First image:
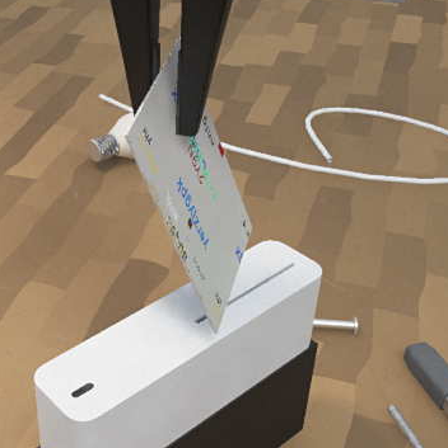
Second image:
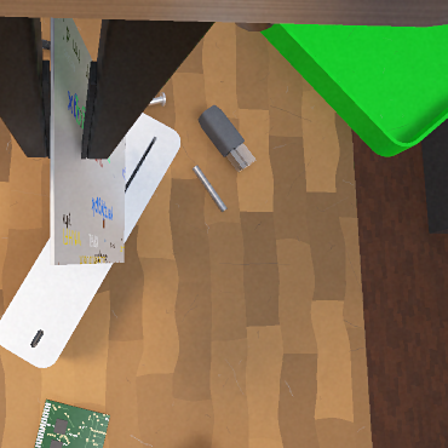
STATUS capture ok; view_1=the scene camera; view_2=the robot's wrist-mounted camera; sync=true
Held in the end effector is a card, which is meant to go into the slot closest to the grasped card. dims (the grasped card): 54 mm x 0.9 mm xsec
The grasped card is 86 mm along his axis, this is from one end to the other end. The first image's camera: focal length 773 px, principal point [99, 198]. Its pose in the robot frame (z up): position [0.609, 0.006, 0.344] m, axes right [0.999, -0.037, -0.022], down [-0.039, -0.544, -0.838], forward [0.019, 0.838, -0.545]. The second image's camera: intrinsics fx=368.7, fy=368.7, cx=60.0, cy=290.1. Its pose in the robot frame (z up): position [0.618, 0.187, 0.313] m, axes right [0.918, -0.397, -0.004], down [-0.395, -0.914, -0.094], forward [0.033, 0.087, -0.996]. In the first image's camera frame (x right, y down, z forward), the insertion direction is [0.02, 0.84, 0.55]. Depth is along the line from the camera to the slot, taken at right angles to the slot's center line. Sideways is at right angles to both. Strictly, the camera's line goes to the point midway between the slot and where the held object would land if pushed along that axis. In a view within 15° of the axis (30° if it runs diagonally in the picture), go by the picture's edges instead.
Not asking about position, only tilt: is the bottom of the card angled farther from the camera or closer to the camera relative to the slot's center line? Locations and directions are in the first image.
Farther

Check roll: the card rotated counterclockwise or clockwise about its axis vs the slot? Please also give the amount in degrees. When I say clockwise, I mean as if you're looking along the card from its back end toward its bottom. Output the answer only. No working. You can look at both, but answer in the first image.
29 degrees counterclockwise

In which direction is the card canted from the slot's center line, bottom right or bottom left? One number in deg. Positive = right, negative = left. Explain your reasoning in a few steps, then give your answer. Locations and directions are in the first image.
Bottom at [234, 277]
50 mm back along its center line: [191, 172]
If it were straight, that would be at [246, 159]
The difference has a component of 52.5 px left
At about 3.05 px/mm, that's 52.5 / 3.05 = 17.2 mm
Its back end leans asin(17.2 / 50) = 20° that way, so its bottom points right
So: 20

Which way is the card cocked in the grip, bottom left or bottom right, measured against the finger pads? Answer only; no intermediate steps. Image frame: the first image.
Right

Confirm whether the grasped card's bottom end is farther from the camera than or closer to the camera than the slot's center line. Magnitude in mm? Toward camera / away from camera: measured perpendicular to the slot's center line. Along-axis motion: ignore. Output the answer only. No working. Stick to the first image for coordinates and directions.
9.2 mm closer

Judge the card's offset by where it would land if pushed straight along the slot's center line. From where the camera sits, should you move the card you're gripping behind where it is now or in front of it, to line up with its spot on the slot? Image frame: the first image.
Behind
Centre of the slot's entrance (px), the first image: [247, 291]
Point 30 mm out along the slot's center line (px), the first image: [254, 227]
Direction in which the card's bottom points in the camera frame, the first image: [0.38, 0.75, 0.54]
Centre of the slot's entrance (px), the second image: [126, 186]
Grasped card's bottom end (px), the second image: [123, 197]
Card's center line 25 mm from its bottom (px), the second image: [112, 186]
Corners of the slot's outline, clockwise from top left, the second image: [153, 136], [156, 138], [99, 236], [96, 234]
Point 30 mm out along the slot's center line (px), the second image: [140, 155]
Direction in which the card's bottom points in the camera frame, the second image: [0.33, -0.08, 0.94]
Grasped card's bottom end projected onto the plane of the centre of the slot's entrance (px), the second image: [119, 207]
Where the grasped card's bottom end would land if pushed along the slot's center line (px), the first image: [232, 304]

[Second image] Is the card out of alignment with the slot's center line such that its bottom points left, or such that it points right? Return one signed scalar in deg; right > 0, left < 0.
13
